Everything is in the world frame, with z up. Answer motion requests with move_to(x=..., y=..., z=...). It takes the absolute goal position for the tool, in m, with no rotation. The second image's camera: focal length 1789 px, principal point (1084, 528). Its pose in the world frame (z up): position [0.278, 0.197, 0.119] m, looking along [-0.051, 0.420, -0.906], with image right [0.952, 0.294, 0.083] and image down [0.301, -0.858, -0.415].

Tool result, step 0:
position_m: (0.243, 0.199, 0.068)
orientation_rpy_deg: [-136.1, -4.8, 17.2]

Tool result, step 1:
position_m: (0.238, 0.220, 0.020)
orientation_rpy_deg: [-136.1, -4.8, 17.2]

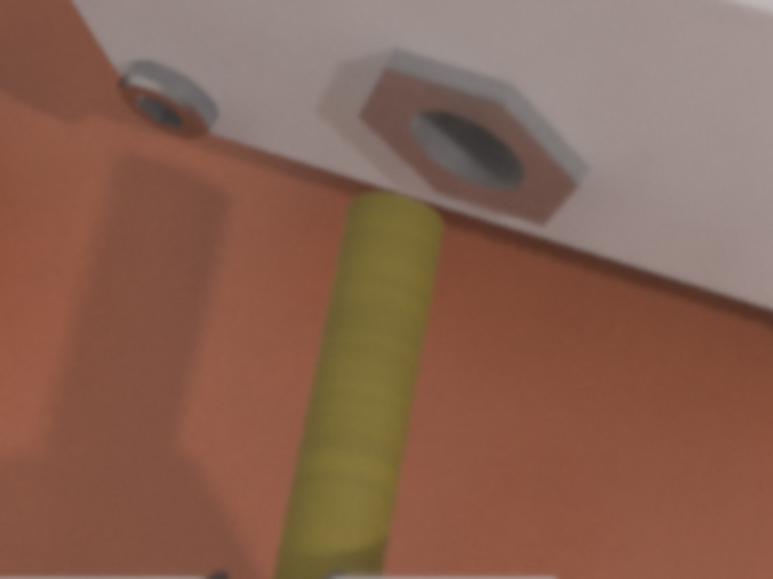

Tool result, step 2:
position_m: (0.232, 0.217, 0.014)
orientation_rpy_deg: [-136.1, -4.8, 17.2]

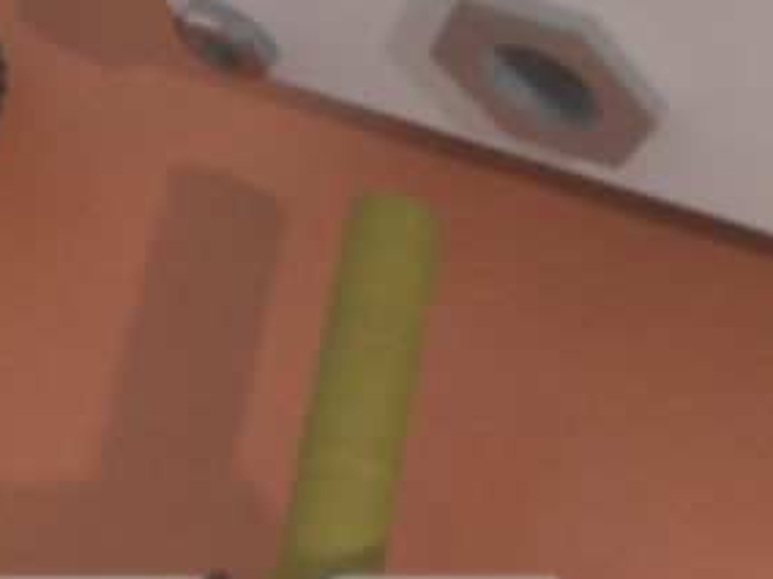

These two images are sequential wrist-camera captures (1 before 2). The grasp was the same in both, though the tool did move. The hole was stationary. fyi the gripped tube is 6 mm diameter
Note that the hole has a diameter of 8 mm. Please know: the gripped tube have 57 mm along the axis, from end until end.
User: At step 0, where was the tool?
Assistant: (0.243, 0.199, 0.068)

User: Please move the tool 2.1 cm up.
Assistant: move_to(x=0.232, y=0.217, z=0.035)

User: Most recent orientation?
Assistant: [-136.1, -4.8, 17.2]
